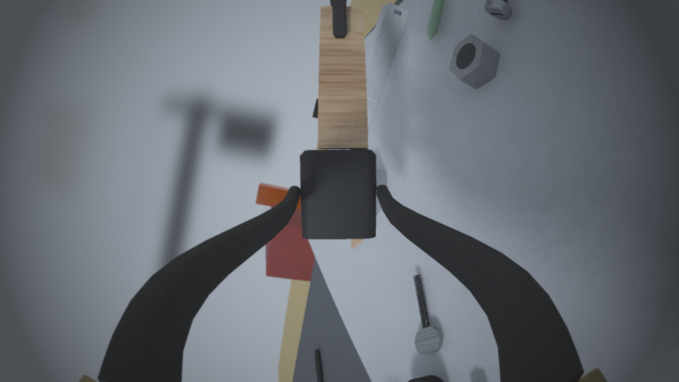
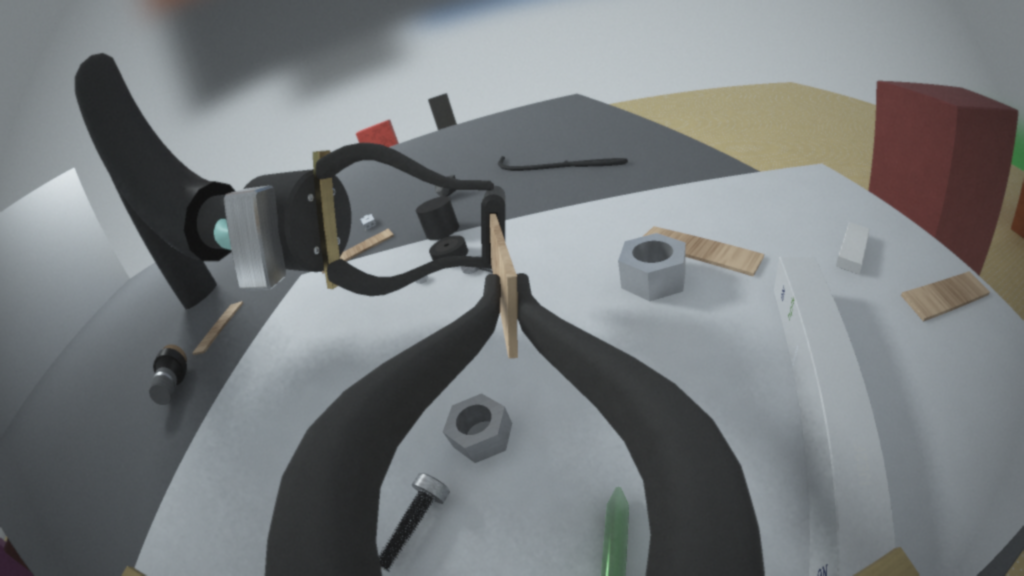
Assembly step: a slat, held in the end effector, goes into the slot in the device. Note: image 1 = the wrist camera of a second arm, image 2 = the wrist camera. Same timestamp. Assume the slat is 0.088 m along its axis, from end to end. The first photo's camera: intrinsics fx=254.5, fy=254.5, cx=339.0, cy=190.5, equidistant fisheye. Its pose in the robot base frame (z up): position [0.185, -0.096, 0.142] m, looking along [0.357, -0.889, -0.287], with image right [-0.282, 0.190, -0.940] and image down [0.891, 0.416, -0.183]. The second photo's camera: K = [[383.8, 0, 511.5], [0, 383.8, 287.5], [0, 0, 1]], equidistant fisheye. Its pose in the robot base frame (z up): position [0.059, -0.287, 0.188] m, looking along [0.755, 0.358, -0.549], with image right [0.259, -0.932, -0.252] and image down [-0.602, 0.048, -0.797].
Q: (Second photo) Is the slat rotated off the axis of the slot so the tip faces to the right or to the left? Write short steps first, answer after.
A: Tip at [493, 239]
50 mm back along its center line: [501, 273]
If it were straight, that would be at [489, 272]
The difference has a component of 11.9 px to the right
At about 2.79 px/mm, that's 11.9 / 2.79 = 4.3 mm
Its back end leans asin(4.3 / 50) = 5° that way, so its tip points to the left
So: Left

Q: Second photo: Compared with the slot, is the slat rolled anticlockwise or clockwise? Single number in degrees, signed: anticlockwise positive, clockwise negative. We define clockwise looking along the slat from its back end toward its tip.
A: 1
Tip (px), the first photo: [343, 148]
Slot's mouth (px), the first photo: [342, 149]
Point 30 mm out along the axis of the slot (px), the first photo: [341, 91]
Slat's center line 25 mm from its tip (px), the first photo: [342, 100]
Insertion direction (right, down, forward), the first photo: [0.01, 1.00, 0.09]
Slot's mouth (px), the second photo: [493, 238]
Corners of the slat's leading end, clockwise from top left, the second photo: [489, 214], [495, 213], [496, 263], [491, 263]
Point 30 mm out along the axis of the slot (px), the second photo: [491, 255]
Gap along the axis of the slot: 0.6 mm
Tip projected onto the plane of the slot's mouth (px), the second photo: [493, 238]
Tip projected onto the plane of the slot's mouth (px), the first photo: [343, 149]
